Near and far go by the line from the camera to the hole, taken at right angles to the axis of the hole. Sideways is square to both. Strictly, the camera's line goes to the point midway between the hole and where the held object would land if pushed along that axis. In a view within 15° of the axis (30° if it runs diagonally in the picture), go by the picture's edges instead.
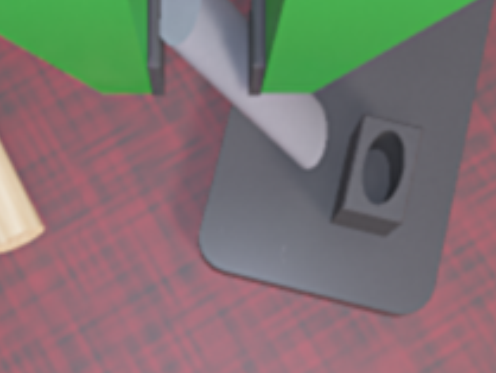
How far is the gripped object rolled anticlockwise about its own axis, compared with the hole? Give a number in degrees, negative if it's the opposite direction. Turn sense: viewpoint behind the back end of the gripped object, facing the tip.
14
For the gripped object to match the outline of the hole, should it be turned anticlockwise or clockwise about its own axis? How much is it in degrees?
14° clockwise
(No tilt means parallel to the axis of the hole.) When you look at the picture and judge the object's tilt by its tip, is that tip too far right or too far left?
The tip is too far right.
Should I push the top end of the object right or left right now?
Right
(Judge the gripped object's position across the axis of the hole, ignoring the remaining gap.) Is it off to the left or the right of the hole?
left
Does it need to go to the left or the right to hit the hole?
right
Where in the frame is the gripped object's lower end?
[308, 132]
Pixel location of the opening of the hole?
[383, 167]
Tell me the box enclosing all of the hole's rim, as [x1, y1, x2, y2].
[362, 129, 405, 205]
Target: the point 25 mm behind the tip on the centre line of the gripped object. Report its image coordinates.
[256, 79]
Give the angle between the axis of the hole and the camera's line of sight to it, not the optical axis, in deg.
16
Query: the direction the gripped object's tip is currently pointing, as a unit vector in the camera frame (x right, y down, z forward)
[0.42, 0.28, 0.86]
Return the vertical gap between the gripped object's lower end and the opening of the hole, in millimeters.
3
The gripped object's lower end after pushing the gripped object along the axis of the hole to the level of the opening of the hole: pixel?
[306, 136]
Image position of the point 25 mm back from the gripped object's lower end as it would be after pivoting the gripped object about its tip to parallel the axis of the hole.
[324, 91]
